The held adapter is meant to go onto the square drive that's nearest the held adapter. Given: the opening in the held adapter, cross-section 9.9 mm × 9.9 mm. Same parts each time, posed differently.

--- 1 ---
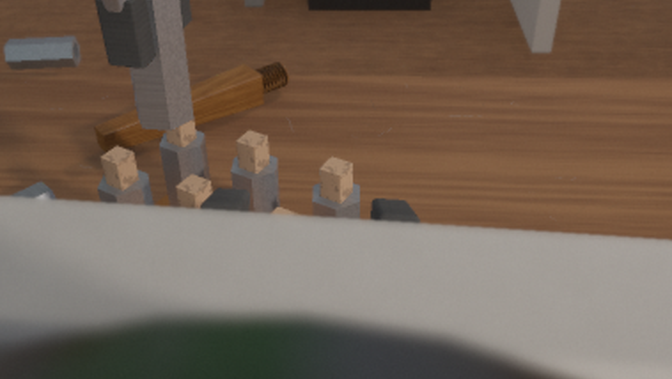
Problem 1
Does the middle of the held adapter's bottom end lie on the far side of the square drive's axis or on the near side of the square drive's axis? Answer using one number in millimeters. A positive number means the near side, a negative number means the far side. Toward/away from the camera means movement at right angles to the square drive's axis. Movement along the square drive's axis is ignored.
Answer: -5.6
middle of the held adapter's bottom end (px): [165, 117]
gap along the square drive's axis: 25.8 mm

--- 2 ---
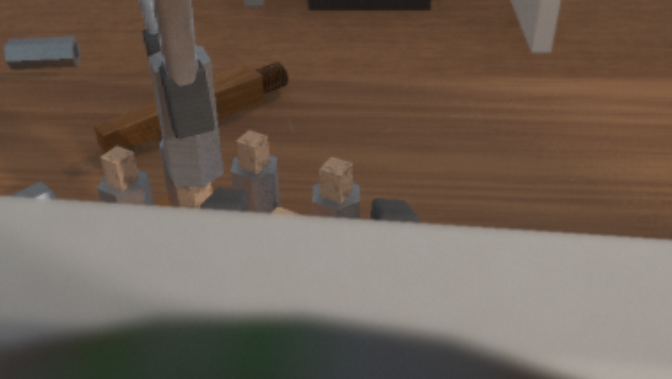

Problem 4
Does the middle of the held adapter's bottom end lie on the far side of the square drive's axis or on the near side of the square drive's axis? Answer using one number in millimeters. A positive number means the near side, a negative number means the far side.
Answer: 1.4
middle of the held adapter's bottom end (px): [195, 171]
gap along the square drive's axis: 6.2 mm

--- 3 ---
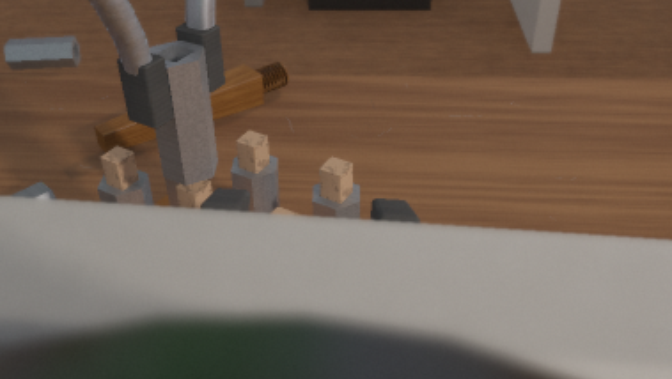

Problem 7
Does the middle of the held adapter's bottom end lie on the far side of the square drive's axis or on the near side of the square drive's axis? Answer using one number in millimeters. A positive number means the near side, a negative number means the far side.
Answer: 0.0
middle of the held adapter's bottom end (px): [191, 169]
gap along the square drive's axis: 6.4 mm

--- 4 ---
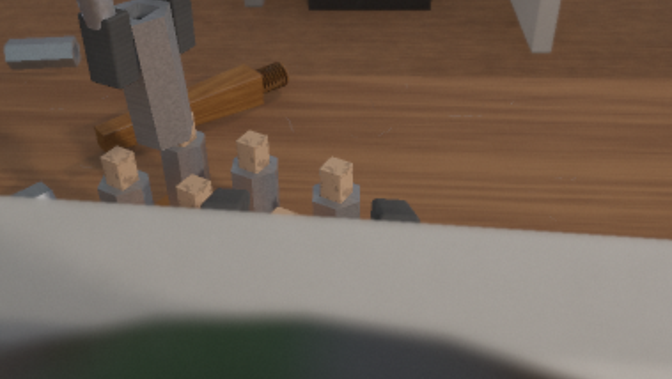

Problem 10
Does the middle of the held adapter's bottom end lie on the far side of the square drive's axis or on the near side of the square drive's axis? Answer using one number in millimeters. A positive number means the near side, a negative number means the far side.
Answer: 0.4
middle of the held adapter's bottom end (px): [165, 133]
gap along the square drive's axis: 22.8 mm
